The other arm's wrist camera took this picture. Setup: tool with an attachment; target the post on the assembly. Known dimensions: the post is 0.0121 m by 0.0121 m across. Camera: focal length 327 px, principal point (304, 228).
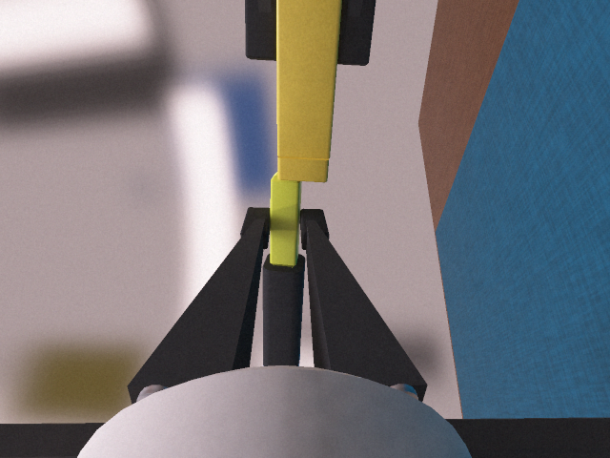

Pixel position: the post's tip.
(286, 173)

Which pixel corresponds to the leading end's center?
(303, 172)

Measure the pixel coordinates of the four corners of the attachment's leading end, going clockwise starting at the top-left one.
(283, 163), (327, 165), (327, 183), (277, 180)

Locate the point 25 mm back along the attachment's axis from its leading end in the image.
(306, 108)

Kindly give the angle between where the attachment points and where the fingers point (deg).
8

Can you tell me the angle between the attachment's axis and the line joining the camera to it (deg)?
69

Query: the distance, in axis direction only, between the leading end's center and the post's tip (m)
0.0018

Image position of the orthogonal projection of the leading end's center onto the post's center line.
(287, 169)

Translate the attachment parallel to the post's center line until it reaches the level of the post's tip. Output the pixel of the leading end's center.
(303, 176)

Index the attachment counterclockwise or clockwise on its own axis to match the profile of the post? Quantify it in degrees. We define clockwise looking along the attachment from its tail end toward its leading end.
2° clockwise

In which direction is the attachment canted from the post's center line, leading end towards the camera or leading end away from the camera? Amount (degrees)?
6° away

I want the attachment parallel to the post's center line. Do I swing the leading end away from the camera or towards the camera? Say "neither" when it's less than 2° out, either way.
towards

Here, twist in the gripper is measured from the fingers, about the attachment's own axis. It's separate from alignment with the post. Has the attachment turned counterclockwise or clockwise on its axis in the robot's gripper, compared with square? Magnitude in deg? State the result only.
0°

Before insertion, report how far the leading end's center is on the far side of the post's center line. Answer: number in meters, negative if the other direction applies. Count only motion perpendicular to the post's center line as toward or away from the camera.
-0.0038

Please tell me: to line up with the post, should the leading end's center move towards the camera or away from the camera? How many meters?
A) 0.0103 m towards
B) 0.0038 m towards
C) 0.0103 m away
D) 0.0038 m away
D

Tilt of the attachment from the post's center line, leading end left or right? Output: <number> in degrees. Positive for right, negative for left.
+1

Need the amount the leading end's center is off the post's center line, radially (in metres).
0.0079
